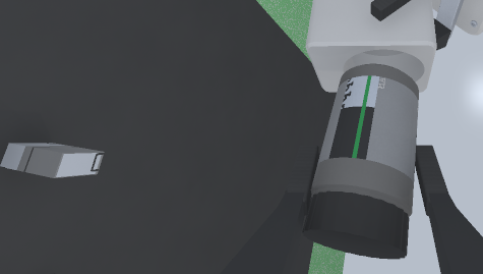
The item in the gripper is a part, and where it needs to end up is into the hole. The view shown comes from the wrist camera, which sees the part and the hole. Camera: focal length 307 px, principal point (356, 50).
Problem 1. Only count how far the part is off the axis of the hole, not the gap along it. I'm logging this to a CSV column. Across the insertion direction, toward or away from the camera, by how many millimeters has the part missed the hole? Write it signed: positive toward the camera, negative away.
6.1
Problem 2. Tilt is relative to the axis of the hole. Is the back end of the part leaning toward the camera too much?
Yes
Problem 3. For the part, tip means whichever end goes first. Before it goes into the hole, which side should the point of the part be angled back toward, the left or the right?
It should be angled back toward the left.
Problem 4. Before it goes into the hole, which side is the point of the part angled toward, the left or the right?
It's angled toward the right.
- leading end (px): (379, 86)
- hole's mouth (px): (383, 71)
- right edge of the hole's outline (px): (424, 71)
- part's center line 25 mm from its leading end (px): (371, 131)
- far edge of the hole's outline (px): (383, 88)
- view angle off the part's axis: 55°
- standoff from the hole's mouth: 12.2 mm
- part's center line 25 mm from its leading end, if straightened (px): (378, 135)
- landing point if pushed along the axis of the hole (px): (379, 65)
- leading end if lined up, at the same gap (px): (383, 91)
